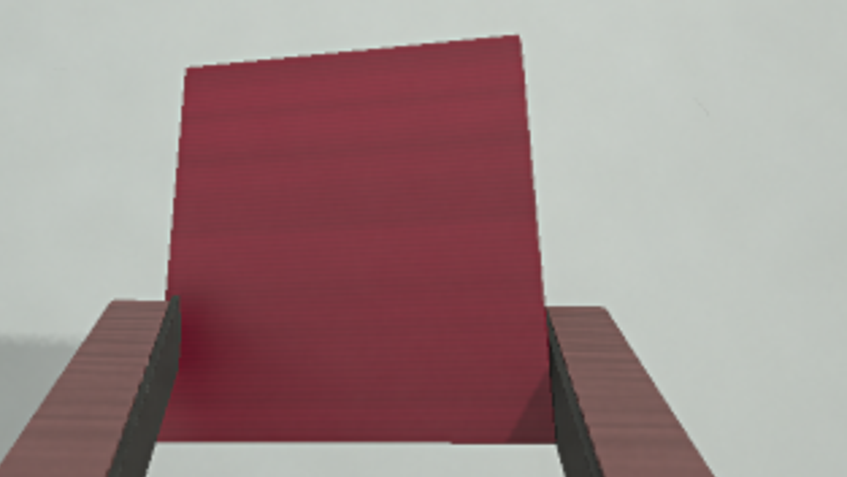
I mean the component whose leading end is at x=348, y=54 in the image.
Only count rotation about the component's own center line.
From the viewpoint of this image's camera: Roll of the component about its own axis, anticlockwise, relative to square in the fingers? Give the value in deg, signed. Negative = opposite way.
+15
